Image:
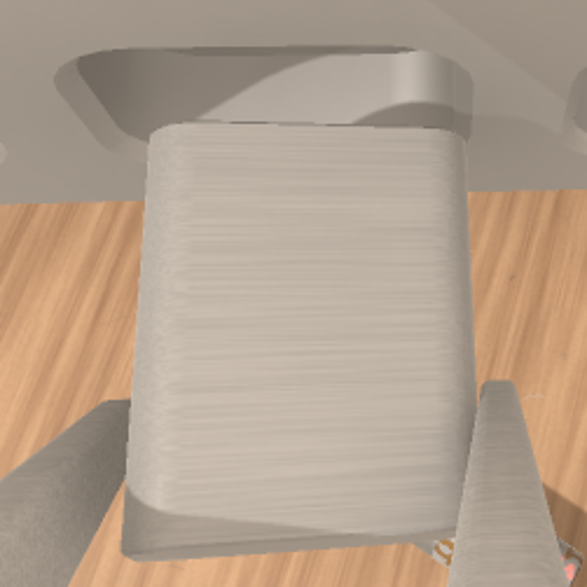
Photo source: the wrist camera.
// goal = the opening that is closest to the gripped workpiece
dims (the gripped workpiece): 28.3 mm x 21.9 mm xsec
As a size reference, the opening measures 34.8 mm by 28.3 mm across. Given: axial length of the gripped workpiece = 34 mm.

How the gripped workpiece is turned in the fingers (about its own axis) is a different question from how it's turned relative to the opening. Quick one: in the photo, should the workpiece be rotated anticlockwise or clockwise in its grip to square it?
It should be rotated anticlockwise in its grip.
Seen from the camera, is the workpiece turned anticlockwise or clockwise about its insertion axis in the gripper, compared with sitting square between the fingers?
Clockwise
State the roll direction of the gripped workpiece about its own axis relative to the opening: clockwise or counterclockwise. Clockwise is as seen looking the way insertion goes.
Clockwise
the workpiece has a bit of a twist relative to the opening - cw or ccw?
cw
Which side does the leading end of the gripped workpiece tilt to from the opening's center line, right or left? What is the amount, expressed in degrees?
Left, 1°
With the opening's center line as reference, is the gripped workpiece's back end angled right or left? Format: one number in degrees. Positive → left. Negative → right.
-1
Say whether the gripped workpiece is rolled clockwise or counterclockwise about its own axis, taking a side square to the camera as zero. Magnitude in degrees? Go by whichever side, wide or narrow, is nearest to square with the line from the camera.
Clockwise, 4°
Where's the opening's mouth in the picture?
(279,114)
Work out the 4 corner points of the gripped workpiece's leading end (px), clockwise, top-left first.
(147,117), (473,125), (433,199), (158,197)
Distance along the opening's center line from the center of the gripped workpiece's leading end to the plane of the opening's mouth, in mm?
5.5 mm
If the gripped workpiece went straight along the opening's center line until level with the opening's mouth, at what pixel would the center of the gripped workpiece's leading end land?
(309,110)
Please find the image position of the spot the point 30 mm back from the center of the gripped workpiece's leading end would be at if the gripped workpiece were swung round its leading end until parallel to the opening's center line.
(296,492)
